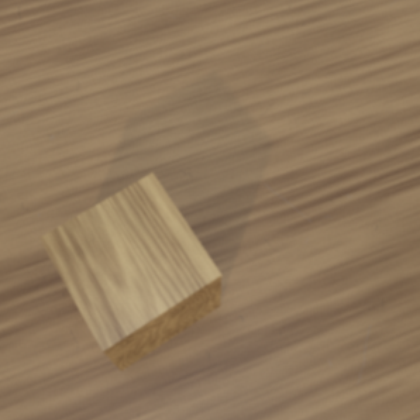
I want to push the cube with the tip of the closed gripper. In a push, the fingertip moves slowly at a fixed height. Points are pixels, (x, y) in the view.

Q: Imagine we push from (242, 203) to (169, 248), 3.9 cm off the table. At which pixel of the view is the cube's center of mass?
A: (136, 274)

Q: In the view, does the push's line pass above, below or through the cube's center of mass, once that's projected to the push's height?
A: Through it

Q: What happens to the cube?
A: It slides along with almost no turn.
